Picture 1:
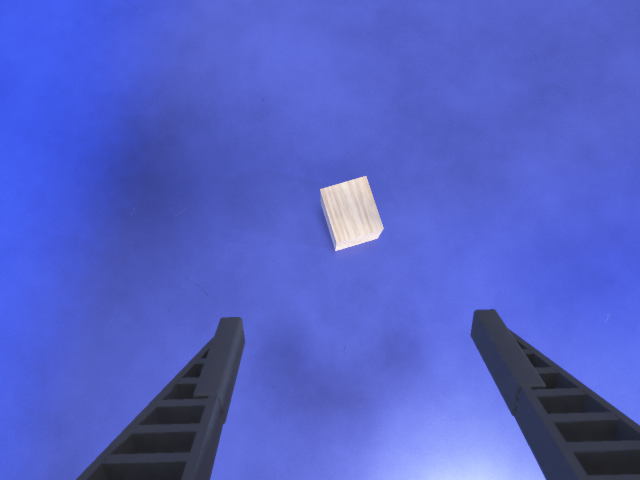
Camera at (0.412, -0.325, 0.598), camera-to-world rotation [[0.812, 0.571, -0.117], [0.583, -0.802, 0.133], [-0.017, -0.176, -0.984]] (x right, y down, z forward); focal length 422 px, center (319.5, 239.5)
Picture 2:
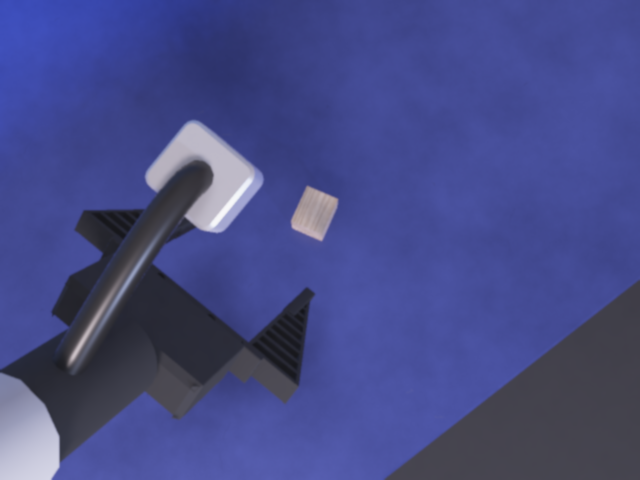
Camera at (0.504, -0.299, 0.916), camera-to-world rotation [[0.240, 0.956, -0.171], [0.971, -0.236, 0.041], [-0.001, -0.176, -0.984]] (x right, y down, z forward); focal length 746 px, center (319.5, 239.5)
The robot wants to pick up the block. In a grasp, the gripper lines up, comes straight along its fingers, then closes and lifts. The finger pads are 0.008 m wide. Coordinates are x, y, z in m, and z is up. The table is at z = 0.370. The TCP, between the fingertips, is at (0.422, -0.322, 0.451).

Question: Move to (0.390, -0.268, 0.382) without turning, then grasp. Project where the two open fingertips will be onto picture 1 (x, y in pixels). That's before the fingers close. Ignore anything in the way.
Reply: (283, 204) and (429, 199)

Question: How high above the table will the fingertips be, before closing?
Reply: 0.012 m

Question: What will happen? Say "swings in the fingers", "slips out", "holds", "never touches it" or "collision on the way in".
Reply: holds

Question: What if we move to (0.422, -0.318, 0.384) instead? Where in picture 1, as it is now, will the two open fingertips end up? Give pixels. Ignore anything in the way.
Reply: (274, 319) and (429, 314)

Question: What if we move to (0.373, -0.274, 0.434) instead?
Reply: (226, 160) and (415, 153)

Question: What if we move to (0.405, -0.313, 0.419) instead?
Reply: (239, 286) and (422, 280)

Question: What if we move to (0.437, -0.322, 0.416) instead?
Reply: (287, 347) and (472, 342)
